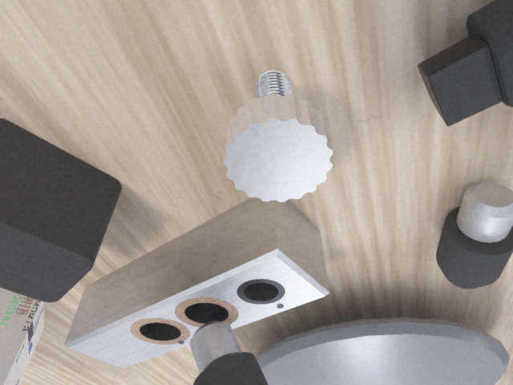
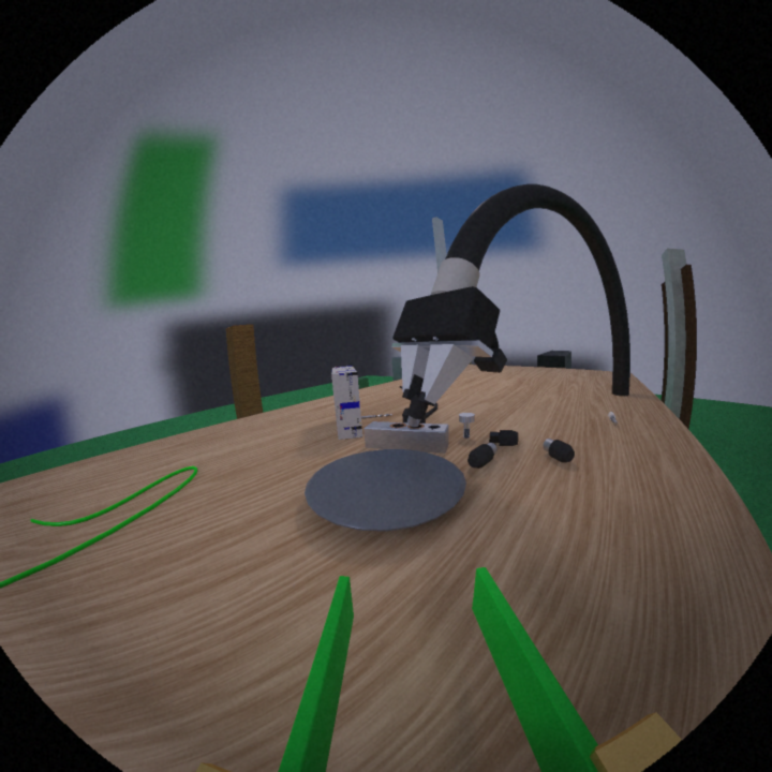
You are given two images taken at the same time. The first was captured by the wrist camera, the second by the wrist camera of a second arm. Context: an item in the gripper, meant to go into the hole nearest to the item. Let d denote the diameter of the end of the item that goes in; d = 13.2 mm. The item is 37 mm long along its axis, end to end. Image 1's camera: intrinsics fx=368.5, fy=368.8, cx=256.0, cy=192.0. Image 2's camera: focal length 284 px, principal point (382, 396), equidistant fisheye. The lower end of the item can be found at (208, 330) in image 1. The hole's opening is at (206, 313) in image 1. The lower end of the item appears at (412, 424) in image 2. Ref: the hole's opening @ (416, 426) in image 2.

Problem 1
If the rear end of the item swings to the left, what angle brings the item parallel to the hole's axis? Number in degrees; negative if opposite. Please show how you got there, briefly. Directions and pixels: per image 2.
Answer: Leading end at (412, 424)
20 mm back along its center line: (417, 409)
If it were straight, that would be at (411, 406)
The difference has a component of 5.7 px to the right
At about 0.95 px/mm, that's 5.7 / 0.95 = 6.0 mm
Its rear end leans asin(6.0 / 20) = 17° that way, so its leading end points to the left
Answer: +17

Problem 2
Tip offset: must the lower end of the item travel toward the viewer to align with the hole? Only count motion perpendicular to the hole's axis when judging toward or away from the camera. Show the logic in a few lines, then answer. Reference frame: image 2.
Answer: Image 2: leading end at (412, 424), hole at (416, 426)
Image 1: leading end at (208, 330), hole at (206, 313)
Let g be the gap along the axis, d the offset away from image 2's camera, and s the offset to the right in image 2
s ≈ -3.7 mm
In image 2 it looks 1.9 mm out along the axis: 0.95 g + 0.3 d = 1.9
In image 1 it looks 1.1 mm across the axis (right is positive): -0.87 d + 0.49 s = 1.1
Solving: g = 3.1 mm, d = -3.3 mm
Answer: no

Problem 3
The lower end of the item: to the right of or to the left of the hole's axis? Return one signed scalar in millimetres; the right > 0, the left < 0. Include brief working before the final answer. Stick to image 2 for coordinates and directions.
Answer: Leading end at (412, 424), hole at (416, 426)
Gap along the axis ≈ 3.0 mm
Pushed straight in, it lands at (412, 427)
Its miss has a component of 3.4 px to the left
Scale that way ≈ 0.92 px/mm
Offset = 3.4 / 0.92 = 3.7 mm
Answer: -3.7

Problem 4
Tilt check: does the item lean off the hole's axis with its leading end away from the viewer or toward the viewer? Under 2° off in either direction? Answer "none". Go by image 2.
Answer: away

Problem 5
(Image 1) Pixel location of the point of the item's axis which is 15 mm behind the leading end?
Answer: (226, 376)

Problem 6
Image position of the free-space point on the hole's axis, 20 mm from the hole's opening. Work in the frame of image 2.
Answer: (415, 408)

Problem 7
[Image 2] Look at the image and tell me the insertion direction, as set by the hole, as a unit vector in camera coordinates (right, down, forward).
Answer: [0.07, 0.98, 0.19]

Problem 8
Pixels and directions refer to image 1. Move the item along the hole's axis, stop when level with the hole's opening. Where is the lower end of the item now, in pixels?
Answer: (209, 321)

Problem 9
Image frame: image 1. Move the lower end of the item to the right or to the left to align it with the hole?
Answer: left

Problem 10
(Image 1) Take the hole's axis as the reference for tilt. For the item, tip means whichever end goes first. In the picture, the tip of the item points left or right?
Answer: left

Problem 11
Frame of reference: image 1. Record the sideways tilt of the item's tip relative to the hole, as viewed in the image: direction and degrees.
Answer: Left, 24°
